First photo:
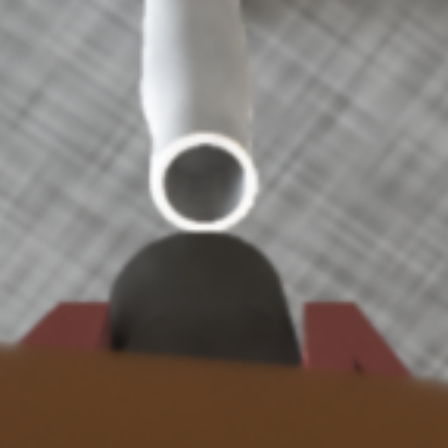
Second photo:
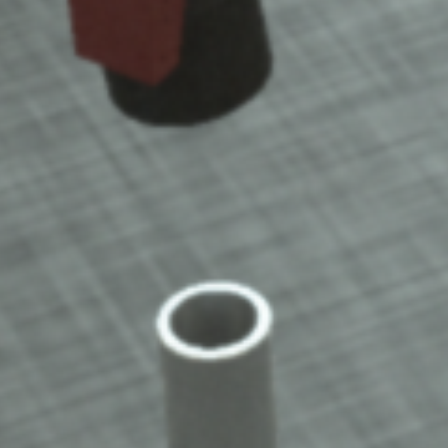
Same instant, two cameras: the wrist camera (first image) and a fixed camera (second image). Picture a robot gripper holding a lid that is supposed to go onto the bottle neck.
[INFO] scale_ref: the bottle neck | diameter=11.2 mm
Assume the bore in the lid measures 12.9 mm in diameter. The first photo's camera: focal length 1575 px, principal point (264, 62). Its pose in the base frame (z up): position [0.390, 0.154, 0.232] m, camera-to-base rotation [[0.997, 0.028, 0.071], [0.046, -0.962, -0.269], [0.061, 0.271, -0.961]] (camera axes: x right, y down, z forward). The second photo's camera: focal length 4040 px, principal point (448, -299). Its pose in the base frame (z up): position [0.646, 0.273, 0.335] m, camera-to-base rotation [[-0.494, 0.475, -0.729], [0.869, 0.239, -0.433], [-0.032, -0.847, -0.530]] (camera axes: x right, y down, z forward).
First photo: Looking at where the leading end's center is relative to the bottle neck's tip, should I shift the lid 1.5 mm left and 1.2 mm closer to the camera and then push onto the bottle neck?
Not yet. That move goes the wrong way. Tilt the lid's rear end 3.5 degrees left and 5.9 degrees closer to the camera, pivoting on its leading end. Move the lid 1.5 mm right and 1.2 mm closer to the camera. Then slide it straight on.
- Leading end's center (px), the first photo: (196, 307)
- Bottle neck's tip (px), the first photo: (205, 184)
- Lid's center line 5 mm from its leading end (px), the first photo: (201, 337)
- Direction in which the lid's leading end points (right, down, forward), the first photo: [-0.13, -0.36, 0.92]
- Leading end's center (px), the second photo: (191, 75)
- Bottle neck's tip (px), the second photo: (213, 319)
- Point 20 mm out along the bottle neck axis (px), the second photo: (200, 159)
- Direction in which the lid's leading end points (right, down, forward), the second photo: [0.15, 0.83, 0.54]
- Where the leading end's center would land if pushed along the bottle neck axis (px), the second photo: (210, 306)
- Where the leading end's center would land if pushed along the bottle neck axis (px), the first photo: (191, 195)
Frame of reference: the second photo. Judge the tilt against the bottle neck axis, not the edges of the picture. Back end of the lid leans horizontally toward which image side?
Left
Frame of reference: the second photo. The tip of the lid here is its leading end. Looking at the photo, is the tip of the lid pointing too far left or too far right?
It's pointing too far right.
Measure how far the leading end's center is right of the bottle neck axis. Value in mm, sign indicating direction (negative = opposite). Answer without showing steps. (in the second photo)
-0.3
